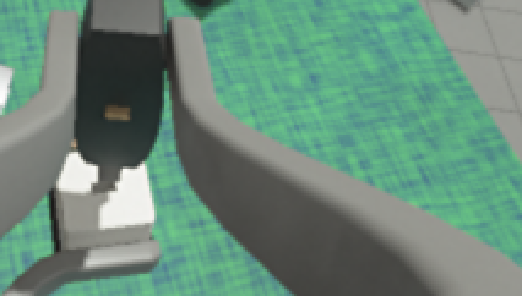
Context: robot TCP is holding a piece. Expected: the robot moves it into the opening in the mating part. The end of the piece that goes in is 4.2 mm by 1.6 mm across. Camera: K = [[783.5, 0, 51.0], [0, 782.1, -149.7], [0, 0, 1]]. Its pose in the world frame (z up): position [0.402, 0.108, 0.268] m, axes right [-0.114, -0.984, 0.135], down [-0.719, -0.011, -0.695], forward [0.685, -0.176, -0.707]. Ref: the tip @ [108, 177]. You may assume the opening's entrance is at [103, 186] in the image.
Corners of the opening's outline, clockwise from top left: [90, 182], [115, 179], [117, 191], [91, 194]
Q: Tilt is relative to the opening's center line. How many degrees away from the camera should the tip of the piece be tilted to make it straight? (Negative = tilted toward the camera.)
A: -4°
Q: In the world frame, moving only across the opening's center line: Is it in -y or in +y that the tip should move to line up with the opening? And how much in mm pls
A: +y, 0.4 mm
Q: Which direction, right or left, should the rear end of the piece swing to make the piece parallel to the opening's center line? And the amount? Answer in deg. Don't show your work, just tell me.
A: 0°
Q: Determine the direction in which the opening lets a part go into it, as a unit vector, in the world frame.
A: [-0.01, -0.14, -0.99]
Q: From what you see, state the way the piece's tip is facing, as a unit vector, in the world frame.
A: [0.06, -0.16, -0.98]
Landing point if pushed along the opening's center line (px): [106, 192]
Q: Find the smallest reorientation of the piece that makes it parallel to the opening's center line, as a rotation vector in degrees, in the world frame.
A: [1, 4, -1]
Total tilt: 4°
